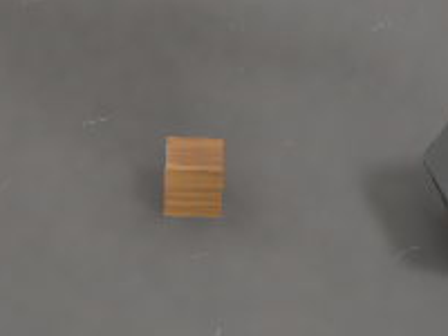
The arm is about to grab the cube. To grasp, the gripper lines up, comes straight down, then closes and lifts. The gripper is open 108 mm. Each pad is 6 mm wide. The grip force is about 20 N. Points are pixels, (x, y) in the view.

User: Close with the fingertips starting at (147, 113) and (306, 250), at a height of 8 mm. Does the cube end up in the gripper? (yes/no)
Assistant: no
